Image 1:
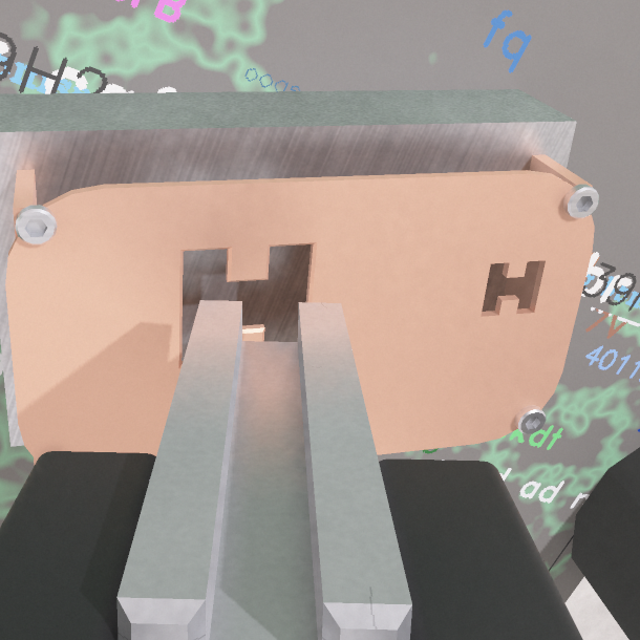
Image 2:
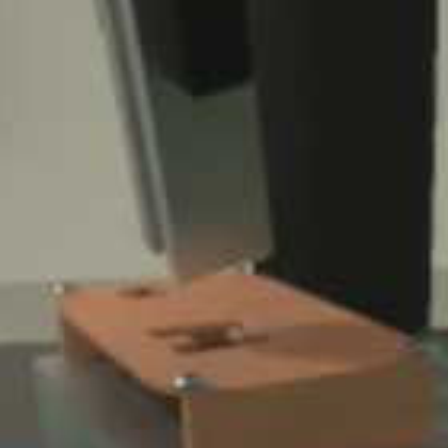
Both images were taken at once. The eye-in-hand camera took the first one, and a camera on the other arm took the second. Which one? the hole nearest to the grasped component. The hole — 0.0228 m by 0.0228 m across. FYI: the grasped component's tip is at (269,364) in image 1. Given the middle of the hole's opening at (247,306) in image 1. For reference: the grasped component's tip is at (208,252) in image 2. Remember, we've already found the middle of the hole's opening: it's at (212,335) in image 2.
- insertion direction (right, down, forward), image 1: [-0.22, -0.43, 0.88]
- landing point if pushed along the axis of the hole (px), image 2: (212,335)
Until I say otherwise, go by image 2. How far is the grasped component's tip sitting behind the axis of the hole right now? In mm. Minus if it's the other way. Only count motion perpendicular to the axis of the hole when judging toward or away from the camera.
-0.3
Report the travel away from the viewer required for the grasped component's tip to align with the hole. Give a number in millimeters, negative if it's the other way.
+0.3
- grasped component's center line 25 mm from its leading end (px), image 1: (267,440)
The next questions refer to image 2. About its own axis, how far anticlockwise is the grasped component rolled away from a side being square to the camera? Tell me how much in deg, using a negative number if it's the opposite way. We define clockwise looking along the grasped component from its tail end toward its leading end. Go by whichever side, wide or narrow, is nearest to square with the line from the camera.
+19
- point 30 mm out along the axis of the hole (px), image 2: (205,197)
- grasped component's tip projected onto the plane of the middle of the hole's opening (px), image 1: (245,306)
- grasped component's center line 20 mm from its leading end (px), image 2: (194,164)
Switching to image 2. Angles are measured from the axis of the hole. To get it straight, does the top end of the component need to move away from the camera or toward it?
Away
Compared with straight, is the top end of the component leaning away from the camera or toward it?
Toward
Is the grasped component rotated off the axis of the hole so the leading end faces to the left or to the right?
right
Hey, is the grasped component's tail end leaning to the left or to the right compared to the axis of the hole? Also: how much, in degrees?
6° left
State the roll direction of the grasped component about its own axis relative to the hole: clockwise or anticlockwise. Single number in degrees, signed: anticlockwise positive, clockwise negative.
+1
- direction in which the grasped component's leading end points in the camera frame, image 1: [0.01, -0.24, 0.97]
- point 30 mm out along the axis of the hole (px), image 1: (289,410)
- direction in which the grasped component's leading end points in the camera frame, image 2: [0.10, 0.77, 0.63]
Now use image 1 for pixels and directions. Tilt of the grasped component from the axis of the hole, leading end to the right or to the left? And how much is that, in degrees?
9° right
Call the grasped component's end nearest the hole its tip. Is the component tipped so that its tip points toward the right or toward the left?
Its tip points toward the right.
